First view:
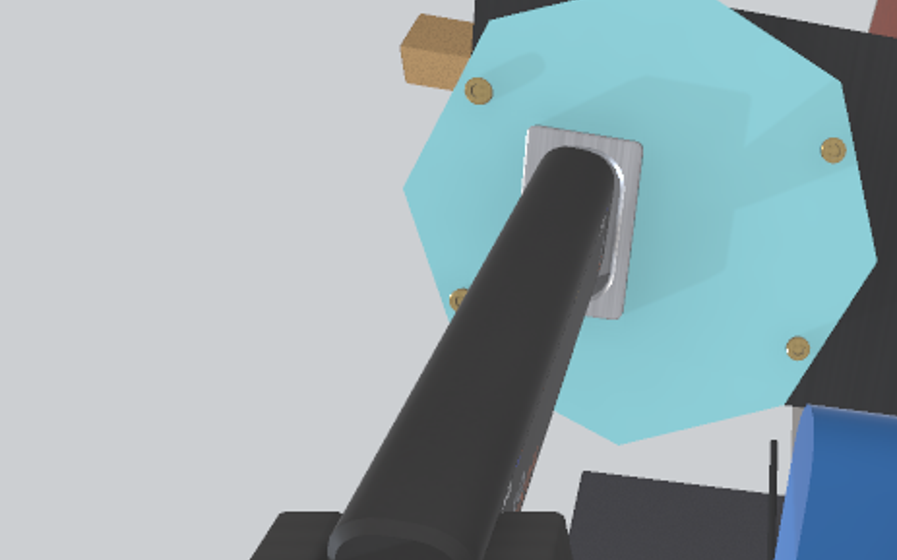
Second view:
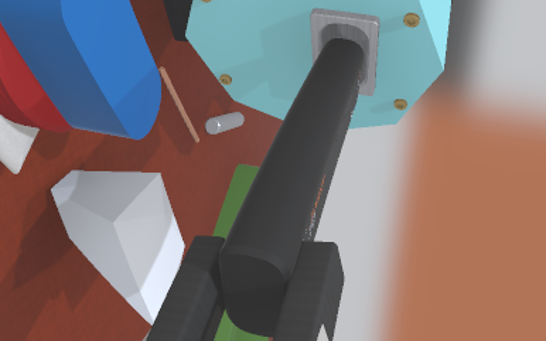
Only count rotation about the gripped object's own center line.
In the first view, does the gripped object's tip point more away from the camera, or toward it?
Away
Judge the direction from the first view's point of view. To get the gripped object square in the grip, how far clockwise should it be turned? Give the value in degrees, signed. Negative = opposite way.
-14
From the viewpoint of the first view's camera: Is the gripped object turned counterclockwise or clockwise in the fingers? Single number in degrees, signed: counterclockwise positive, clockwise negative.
-14
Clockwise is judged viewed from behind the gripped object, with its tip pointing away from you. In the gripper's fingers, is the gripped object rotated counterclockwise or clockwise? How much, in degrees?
14 deg clockwise
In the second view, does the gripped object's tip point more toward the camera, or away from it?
Away
